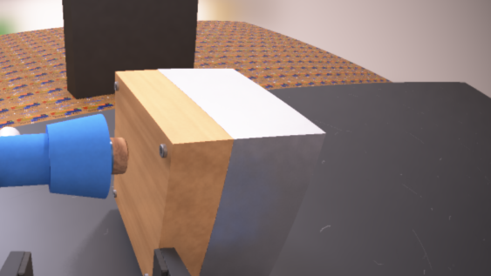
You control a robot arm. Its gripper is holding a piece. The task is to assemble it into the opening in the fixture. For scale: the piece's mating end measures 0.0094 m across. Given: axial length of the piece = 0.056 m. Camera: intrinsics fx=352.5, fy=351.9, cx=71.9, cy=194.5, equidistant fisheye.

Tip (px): (123, 155)
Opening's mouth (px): (125, 151)
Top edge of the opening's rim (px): (124, 139)
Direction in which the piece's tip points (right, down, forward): [0.99, -0.06, 0.11]

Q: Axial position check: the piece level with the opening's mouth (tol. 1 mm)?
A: No
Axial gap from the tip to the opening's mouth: 18.0 mm
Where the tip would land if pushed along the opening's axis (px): (187, 149)
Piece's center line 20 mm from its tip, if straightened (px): (45, 164)

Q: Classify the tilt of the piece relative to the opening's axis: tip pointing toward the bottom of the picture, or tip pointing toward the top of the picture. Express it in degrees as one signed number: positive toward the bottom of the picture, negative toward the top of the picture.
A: 4

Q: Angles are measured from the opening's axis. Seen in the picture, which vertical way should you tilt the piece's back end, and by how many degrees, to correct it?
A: Down, 4°

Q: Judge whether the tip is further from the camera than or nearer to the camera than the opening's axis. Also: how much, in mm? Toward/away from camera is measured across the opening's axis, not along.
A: 70.9 mm nearer
